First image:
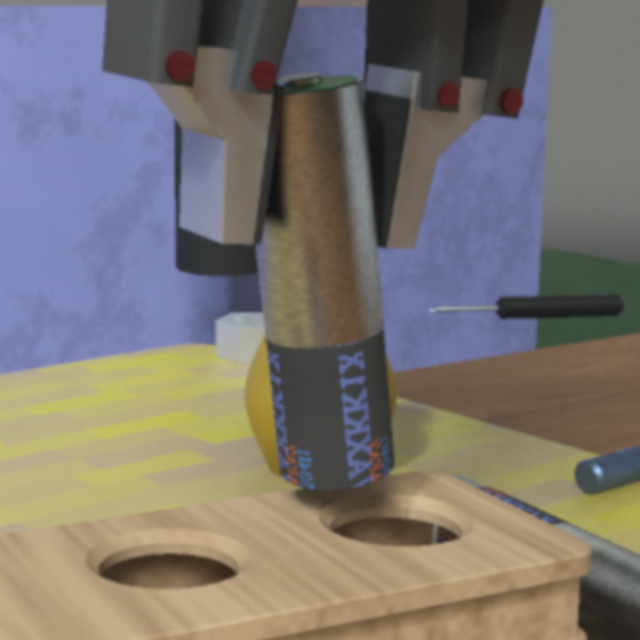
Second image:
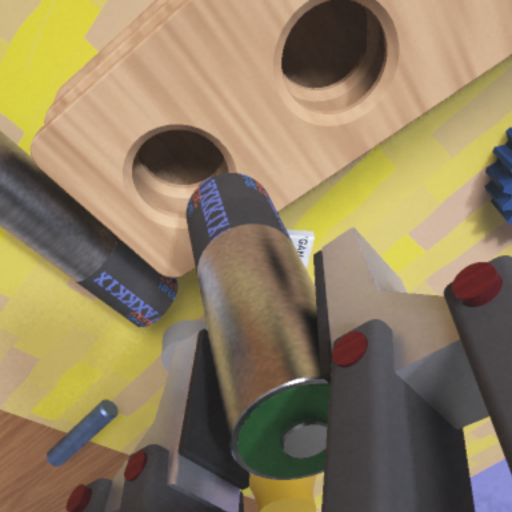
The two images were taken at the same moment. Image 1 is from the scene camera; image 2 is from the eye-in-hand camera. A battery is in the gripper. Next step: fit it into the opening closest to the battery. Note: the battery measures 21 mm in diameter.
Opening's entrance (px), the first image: [395, 519]
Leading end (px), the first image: [337, 468]
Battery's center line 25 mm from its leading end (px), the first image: [325, 338]
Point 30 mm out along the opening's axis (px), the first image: [400, 354]
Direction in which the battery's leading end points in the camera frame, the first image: [0.12, 0.95, 0.28]
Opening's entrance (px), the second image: [181, 180]
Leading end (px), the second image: [229, 213]
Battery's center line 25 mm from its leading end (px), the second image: [247, 267]
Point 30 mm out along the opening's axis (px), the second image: [179, 251]
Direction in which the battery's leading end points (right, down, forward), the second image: [-0.21, -0.59, 0.78]
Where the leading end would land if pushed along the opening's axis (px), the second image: [227, 199]
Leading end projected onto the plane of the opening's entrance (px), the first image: [336, 504]
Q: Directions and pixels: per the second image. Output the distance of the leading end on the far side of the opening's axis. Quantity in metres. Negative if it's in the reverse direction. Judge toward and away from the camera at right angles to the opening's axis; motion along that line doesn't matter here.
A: 0.006
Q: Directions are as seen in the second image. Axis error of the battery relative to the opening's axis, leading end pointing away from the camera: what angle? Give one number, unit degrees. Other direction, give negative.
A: 5
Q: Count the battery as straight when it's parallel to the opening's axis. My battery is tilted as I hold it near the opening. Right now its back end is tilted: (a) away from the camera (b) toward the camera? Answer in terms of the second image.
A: b
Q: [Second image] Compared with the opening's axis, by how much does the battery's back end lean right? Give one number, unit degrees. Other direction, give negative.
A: 5
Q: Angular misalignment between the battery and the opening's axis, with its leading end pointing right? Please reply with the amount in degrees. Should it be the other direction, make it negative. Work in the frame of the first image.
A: 6
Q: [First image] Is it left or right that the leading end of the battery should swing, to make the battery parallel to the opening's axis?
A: Left
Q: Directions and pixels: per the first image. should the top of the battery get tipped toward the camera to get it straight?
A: no
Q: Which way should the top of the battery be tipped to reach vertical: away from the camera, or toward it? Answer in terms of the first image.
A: away
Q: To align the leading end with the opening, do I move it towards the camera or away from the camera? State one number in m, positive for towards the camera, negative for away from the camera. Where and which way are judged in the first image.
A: 0.007
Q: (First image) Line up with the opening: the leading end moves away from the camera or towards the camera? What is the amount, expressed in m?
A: Towards, 0.007 m
